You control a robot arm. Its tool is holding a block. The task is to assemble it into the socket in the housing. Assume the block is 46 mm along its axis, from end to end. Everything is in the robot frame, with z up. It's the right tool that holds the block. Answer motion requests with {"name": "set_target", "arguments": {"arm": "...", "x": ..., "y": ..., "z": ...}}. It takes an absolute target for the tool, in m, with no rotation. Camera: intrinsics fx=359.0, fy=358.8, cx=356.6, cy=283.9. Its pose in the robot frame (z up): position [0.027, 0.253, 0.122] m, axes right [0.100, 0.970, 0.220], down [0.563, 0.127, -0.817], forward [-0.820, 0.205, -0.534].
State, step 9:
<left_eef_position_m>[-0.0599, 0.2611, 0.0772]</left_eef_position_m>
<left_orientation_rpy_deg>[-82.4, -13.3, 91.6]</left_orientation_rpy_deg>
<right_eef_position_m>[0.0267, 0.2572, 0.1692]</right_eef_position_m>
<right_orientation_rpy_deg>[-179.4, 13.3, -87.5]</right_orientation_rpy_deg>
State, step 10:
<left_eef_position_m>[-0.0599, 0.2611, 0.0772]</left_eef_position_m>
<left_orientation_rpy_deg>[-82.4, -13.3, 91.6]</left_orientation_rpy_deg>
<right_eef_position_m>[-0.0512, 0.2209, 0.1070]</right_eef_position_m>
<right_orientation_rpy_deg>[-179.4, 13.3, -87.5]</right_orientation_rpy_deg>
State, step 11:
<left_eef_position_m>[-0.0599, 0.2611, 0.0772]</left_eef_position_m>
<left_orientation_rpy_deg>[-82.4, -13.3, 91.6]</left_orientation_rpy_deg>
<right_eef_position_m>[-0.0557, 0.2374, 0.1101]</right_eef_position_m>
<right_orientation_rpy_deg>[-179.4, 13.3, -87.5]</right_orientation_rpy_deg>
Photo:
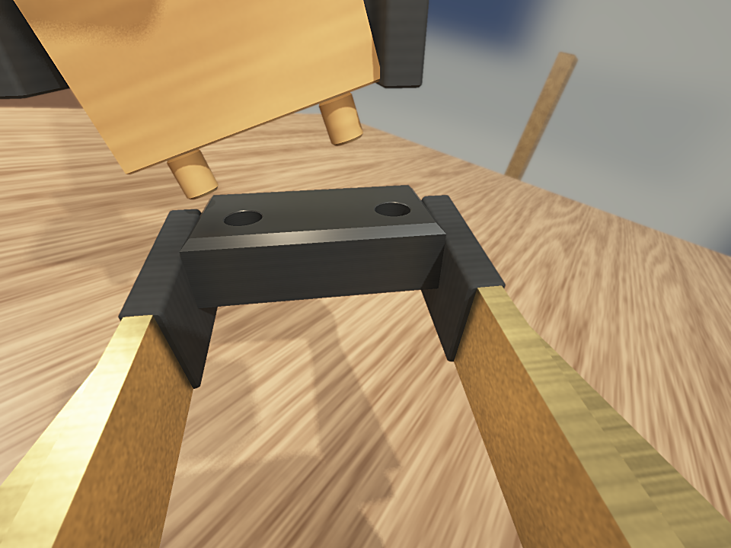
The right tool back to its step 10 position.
{"name": "set_target", "arguments": {"arm": "right", "x": -0.0512, "y": 0.2209, "z": 0.1070}}

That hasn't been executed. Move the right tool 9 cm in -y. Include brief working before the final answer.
Now at [-0.0557, 0.2374, 0.1101]
Move by [0.0000, -0.0900, 0.0000]
x: -0.0557 + 0.0000 = -0.0557
y: 0.2374 - 0.0900 = 0.1474
z: 0.1101 + 0.0000 = 0.1101
So: {"name": "set_target", "arguments": {"arm": "right", "x": -0.0557, "y": 0.1474, "z": 0.1101}}

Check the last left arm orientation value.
[-82.4, -13.3, 91.6]

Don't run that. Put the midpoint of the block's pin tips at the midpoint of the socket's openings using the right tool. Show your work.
Now at [-0.0557, 0.2374, 0.1101]
Move by [0.0040, 0.0108, -0.0070]
x: -0.0557 + 0.0040 = -0.0517
y: 0.2374 + 0.0108 = 0.2482
z: 0.1101 - 0.0070 = 0.1031
So: {"name": "set_target", "arguments": {"arm": "right", "x": -0.0517, "y": 0.2482, "z": 0.1031}}
